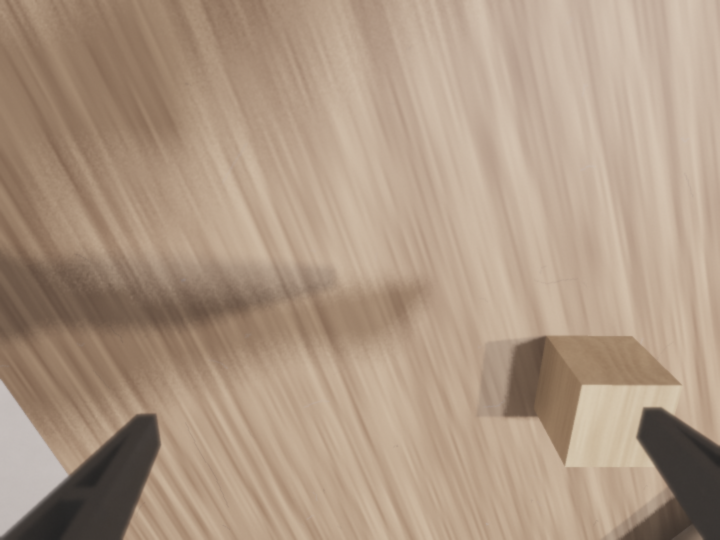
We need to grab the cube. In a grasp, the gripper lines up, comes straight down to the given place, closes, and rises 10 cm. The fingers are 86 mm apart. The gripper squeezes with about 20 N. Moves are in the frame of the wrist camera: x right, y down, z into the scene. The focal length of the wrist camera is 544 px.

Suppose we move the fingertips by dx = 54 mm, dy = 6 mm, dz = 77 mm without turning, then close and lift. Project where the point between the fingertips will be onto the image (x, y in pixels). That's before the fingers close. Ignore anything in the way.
(552, 375)

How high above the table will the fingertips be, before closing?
12 mm

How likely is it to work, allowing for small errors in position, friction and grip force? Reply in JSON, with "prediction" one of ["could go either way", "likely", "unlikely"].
{"prediction": "likely"}

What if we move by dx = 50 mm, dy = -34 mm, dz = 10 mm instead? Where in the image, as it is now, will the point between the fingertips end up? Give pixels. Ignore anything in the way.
(653, 241)

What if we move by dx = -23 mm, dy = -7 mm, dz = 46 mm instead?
(299, 348)

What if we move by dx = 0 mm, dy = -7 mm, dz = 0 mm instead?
(399, 384)

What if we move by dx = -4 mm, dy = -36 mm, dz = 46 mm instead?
(374, 237)

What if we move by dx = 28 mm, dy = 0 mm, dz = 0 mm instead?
(560, 425)

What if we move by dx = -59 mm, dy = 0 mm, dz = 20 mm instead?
(119, 399)
